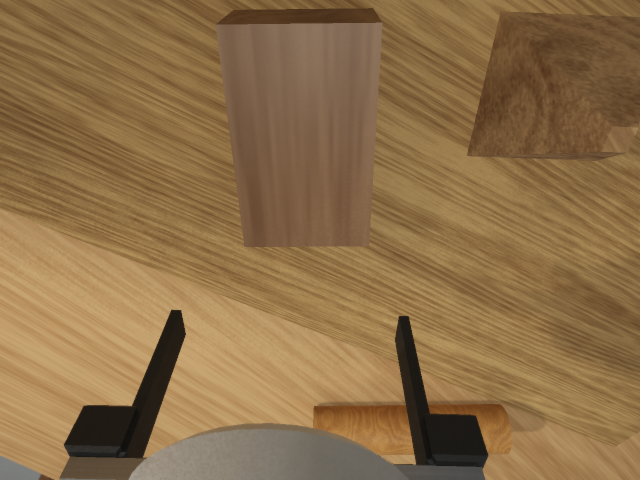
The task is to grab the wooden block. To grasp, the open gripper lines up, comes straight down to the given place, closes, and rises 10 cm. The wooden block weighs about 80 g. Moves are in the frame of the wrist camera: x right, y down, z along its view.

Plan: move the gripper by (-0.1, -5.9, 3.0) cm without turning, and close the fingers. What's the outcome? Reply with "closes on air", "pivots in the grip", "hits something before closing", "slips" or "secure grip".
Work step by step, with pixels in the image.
Open fingertips: (203, 158) and (380, 163)
Their height above the table: 1.6 cm
Way in: clear.
The fingers overlap it by 1.6 cm from their tips.
Width at the pads: 5.0 cm
Once gripped, the pads press on it head-on.
Weight: about 80 g
Center of mass: (304, 134), 1.1 cm horizontally from the middle of where it's gripped
The pads can hold that.
Answer: secure grip

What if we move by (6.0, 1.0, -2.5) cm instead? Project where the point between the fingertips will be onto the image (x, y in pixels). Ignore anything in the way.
(501, 377)

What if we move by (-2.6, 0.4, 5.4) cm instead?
(239, 308)

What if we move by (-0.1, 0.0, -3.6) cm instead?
(276, 350)

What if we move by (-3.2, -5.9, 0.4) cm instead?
(195, 147)

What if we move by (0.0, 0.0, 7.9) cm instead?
(300, 294)

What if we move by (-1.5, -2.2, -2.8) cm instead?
(228, 259)

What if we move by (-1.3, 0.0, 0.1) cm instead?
(250, 322)

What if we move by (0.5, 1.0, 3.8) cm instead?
(308, 331)
